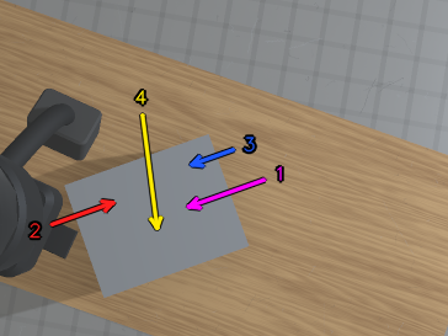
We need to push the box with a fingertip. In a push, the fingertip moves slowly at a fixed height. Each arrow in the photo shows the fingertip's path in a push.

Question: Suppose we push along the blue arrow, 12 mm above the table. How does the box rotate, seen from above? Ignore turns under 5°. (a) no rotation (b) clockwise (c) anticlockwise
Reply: c
